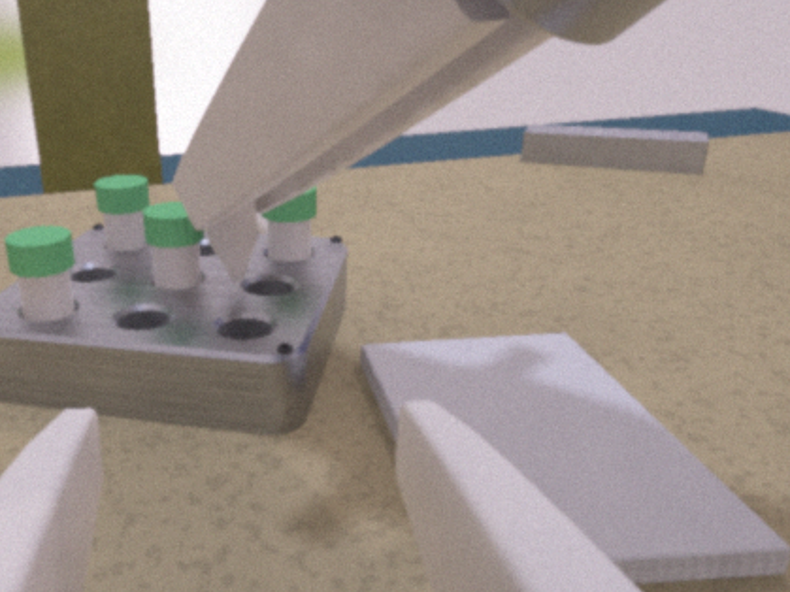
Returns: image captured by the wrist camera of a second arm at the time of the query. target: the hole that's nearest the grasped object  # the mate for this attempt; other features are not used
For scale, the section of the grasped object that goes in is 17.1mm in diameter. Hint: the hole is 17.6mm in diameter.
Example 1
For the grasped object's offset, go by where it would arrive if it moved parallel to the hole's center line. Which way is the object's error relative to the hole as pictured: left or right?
Left
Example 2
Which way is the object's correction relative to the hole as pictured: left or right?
Right
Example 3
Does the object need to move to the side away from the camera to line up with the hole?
Yes
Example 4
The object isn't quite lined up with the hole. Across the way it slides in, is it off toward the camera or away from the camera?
toward
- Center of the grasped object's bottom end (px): (237, 279)
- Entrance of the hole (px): (269, 284)
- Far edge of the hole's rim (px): (268, 275)
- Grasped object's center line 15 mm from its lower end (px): (233, 238)
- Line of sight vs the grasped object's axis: 68°
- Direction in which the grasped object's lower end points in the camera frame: [0.11, 0.90, 0.41]
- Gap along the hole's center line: 4 mm
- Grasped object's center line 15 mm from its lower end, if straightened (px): (236, 238)
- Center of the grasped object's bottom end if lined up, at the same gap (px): (269, 275)
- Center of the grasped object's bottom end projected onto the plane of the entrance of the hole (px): (238, 288)
